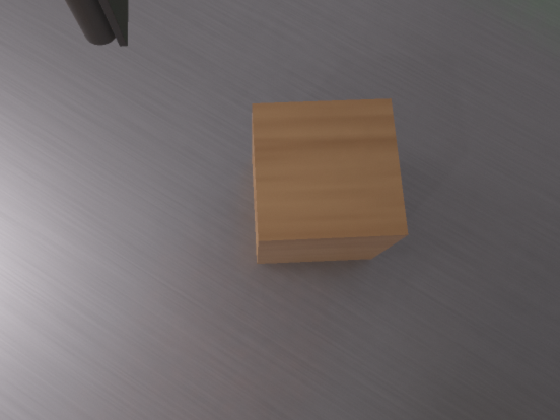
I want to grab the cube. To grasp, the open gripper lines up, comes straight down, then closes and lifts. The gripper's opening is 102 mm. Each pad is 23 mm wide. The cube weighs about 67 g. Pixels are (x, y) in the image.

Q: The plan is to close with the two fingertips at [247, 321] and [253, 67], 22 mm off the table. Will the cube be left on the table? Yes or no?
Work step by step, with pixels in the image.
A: Way in: clear.
The fingers overlap it by 26 mm from their tips.
Width at the pads: 48 mm
Once gripped, the pads press on it head-on.
Weight: about 67 g
Center of mass: [317, 188], 22 mm horizontally from the middle of where it's gripped
The pads can hold that.
Answer: No
